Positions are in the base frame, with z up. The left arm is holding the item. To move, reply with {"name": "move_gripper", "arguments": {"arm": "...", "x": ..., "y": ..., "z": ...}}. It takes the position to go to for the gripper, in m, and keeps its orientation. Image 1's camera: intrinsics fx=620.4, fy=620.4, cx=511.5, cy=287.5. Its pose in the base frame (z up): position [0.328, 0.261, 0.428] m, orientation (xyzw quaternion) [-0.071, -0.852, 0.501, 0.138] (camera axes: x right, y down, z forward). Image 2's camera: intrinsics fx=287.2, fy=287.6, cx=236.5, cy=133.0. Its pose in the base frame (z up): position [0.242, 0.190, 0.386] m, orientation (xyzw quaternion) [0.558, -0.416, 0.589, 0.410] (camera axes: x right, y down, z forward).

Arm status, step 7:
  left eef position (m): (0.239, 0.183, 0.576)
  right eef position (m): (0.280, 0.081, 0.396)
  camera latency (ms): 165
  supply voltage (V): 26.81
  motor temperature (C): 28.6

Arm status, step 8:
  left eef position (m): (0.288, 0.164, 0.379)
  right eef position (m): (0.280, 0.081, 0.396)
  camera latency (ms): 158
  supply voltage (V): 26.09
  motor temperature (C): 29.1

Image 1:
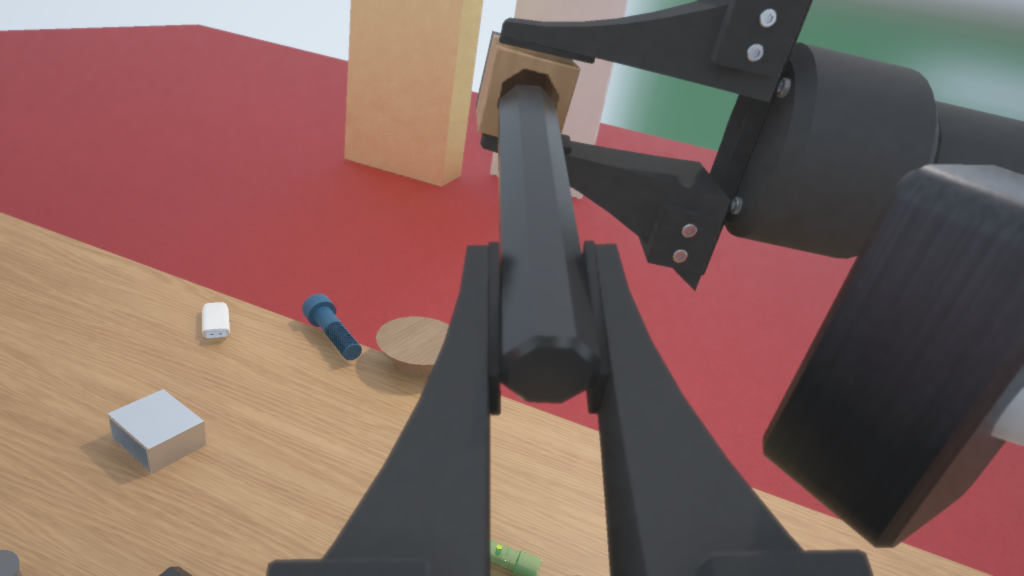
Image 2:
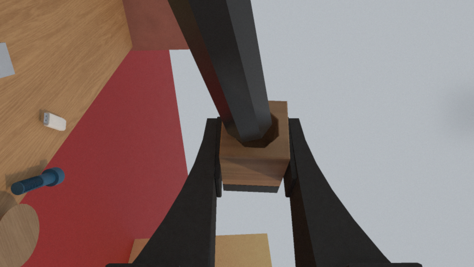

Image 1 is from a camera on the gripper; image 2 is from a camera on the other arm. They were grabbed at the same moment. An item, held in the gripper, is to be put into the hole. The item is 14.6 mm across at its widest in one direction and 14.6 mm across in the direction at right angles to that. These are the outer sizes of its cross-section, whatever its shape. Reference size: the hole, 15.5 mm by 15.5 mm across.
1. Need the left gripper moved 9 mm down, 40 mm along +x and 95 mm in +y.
{"name": "move_gripper", "arguments": {"arm": "left", "x": 0.328, "y": 0.259, "z": 0.370}}
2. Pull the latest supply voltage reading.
26.09 V
